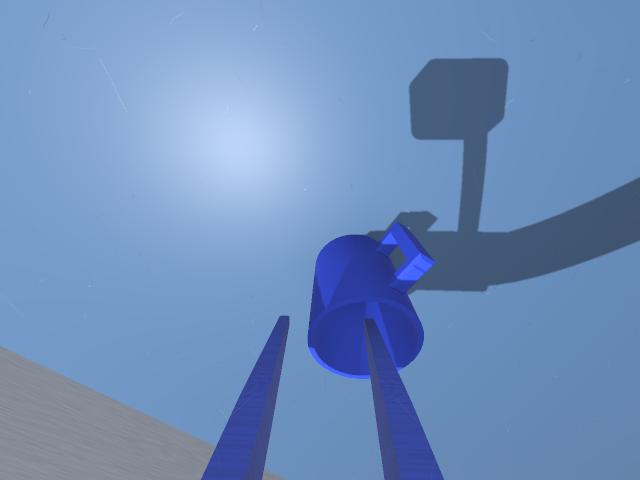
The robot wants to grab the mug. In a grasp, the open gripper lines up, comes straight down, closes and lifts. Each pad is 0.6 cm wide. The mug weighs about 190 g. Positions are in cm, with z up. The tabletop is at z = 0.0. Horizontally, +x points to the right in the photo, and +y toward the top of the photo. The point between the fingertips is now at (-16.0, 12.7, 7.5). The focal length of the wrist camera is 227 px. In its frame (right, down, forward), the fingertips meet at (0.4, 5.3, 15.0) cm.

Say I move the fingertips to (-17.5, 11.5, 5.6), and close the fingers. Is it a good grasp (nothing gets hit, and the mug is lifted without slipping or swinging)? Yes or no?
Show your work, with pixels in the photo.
Open fingertips: (274, 311) and (338, 313)
Their height above the table: 5.6 cm
Way in: clear.
The fingers overlap it by 3.0 cm from their tips.
Width at the pads: 0.5 cm
Once gripped, the pads press on it about 10° from head-on.
Weight: about 190 g
Center of mass: (361, 287), 3.9 cm horizontally from the middle of where it's gripped
The pads can hold that.
Answer: Yes

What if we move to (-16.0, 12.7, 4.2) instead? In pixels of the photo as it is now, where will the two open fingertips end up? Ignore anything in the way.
(296, 287) and (357, 288)

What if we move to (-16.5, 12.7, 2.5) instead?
(293, 275) and (350, 276)

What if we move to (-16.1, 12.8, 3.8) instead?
(295, 283) and (356, 284)

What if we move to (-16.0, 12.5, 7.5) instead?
(289, 320) and (363, 323)
